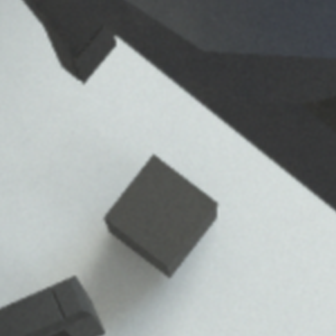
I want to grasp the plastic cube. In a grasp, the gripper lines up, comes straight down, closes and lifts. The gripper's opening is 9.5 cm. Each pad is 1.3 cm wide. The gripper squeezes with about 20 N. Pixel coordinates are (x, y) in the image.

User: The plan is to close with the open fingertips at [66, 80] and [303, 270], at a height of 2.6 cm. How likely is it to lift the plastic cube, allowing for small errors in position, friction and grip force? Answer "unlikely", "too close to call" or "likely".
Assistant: too close to call
